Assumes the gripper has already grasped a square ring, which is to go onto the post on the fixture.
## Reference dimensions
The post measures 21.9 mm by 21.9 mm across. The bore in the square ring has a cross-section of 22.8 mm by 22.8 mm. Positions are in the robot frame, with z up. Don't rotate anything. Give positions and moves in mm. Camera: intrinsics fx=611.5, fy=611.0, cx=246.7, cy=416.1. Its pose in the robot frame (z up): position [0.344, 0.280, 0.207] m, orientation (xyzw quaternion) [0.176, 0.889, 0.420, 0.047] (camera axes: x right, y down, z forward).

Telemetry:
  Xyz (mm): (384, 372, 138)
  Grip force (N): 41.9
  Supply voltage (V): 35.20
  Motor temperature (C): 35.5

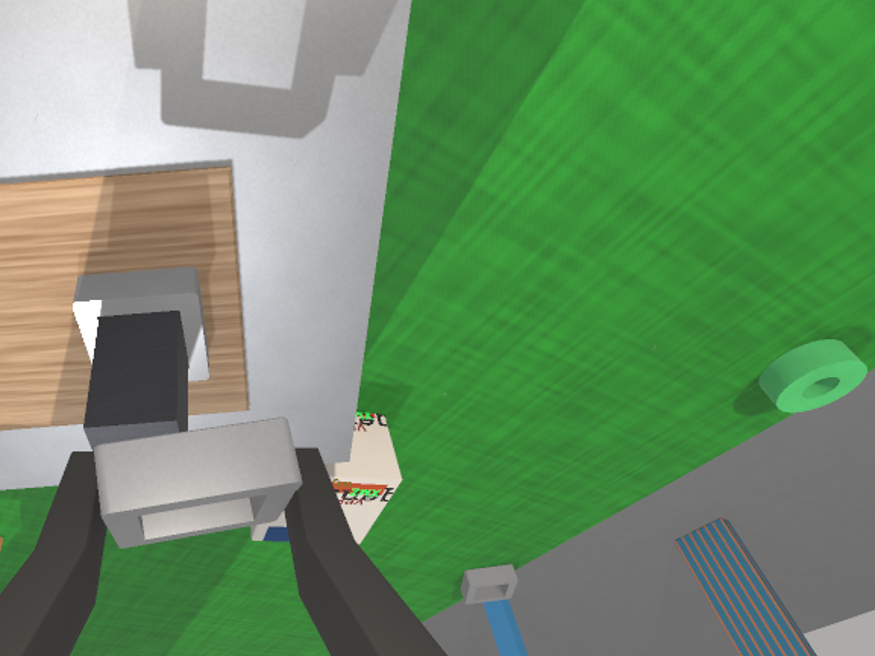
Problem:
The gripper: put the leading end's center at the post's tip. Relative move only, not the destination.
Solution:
(22, 17, -20)
